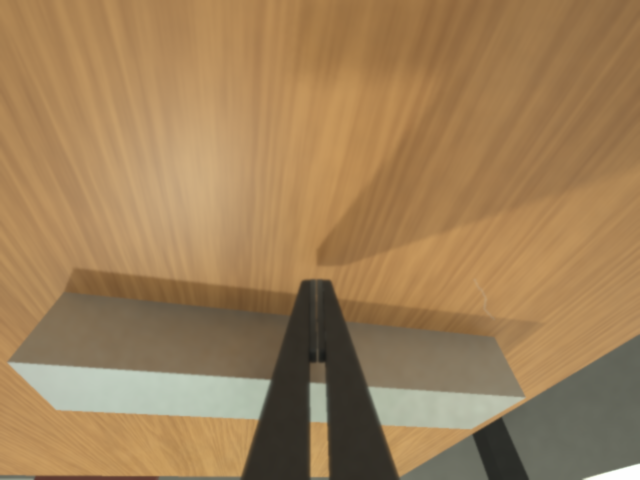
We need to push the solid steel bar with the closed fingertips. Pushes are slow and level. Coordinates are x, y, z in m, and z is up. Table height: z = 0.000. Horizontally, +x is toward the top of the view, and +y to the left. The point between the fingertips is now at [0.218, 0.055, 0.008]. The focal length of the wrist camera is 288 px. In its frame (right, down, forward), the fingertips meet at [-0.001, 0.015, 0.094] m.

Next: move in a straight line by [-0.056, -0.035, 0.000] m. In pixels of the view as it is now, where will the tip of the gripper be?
[394, 363]

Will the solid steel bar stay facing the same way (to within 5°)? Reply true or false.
false
